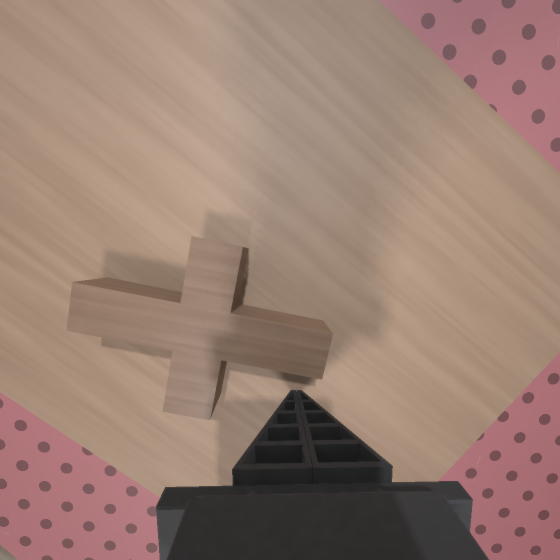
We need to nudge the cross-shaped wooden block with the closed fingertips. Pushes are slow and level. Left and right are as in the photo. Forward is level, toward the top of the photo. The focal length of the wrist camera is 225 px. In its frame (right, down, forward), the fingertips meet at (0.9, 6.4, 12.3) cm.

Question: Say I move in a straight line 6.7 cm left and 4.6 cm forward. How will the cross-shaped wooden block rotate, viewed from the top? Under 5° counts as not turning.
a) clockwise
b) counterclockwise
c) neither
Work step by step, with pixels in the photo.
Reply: The push goes from (296, 397) to (168, 316).
In the photo, it goes mostly left.
The center of mass is at (208, 325).
The push's line passes below the center of mass.
Pushing left, below the center of mass, turns it clockwise.
Answer: a
